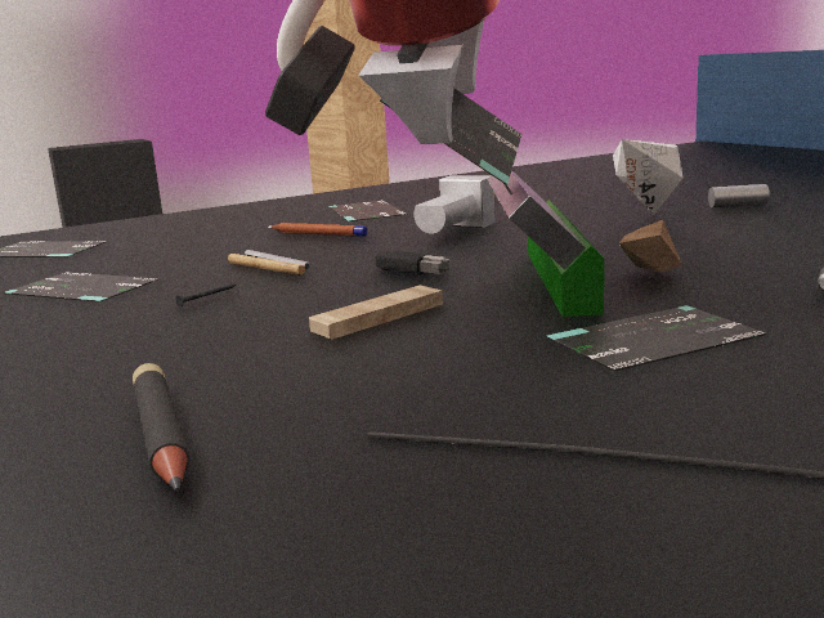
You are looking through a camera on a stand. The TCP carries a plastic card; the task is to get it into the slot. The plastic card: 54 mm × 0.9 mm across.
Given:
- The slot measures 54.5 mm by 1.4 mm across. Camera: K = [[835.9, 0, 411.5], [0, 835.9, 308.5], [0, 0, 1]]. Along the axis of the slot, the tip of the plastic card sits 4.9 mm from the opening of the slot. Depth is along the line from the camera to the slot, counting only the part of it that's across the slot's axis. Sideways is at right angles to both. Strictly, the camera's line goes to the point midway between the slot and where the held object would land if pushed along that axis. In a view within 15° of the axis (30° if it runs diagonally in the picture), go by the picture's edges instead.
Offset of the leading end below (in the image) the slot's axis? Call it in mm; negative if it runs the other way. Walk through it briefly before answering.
Leading end at (514, 158), slot at (507, 187)
Gap along the axis ≈ 4.9 mm
Pushed straight in, it lands at (520, 164)
Its miss has a component of 25.9 px toward the top of the picture
Scale that way ≈ 1.75 px/mm
Offset = 25.9 / 1.75 = 14.8 mm
Final answer: -14.8
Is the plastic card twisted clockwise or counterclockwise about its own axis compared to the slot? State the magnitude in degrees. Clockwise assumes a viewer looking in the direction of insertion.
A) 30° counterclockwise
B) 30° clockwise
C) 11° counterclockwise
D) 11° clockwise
B
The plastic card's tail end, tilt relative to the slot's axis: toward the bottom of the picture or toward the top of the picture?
down
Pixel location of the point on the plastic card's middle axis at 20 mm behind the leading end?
(487, 140)
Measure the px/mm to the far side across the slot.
0.3
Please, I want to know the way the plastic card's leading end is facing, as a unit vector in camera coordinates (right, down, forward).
[0.84, 0.51, 0.20]
